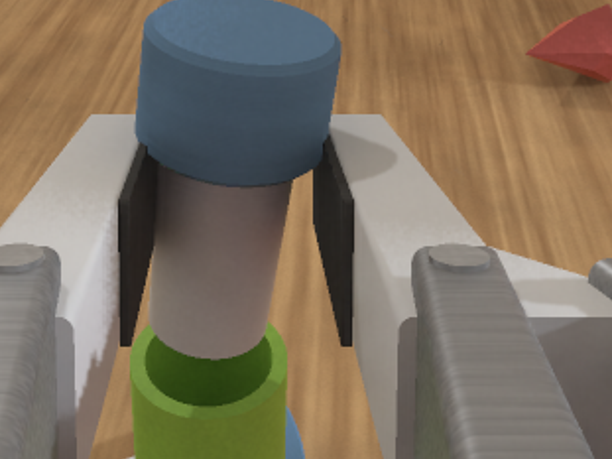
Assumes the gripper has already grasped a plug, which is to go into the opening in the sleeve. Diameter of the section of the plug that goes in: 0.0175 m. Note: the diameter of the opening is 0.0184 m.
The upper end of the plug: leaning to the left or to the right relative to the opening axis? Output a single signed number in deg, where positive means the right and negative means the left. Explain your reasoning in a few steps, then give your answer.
Tip at (207, 317)
30 mm back along its center line: (231, 124)
If it were straight, that would be at (204, 128)
The difference has a component of 27.0 px to the right
At about 7.87 px/mm, that's 27.0 / 7.87 = 3.4 mm
Its upper end leans asin(3.4 / 30) = 7° that way, so its tip points to the left
So: 7
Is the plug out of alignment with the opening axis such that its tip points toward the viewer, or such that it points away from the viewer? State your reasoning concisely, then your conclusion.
If it were straight, the plug would be seen about 49° from end-on
It's seen about 51° from end-on
Its upper end leans 51 - 49 = 2° away from the viewer, so its tip points toward the viewer
So: Toward
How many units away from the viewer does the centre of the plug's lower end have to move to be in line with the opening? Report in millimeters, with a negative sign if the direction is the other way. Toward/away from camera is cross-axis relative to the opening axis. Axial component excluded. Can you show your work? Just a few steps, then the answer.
Tip at (207, 317), opening at (208, 356)
Gap along the axis ≈ 8.4 mm
Pushed straight in, it lands at (208, 364)
Its miss has a component of 7.5 px toward the viewer
Scale that way ≈ 5.18 px/mm
Offset = 7.5 / 5.18 = 1.4 mm
So: 1.4
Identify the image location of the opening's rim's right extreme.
(272, 354)
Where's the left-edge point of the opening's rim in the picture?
(144, 358)
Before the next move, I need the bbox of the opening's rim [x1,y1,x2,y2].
[144, 312, 272, 406]
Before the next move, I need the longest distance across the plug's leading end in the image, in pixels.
118
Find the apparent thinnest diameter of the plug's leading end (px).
78
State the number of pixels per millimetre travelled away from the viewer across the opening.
5.1
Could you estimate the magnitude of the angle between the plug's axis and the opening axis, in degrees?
7
